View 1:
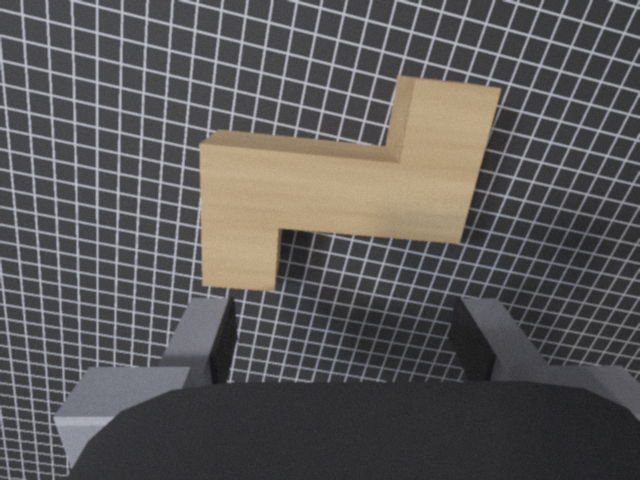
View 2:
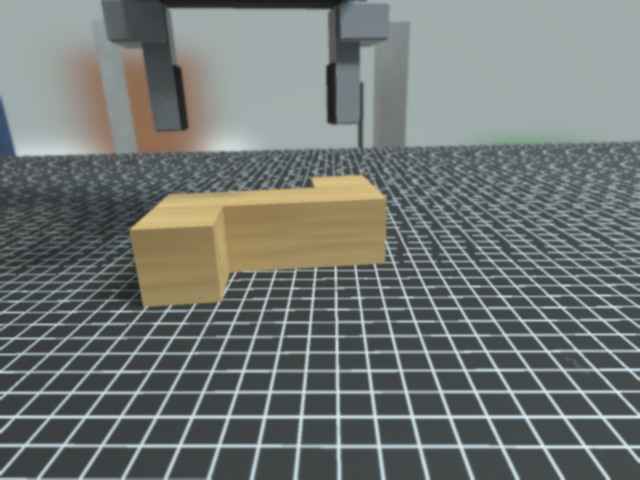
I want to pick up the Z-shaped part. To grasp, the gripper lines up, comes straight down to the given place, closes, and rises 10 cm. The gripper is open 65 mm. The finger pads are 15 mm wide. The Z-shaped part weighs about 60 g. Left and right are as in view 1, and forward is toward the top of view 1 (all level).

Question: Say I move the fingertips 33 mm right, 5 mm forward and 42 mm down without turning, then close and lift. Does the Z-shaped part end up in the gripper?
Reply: No.

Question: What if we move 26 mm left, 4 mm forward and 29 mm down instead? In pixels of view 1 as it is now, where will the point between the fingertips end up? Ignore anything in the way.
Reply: (266, 262)

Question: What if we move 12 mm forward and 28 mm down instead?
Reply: (338, 242)
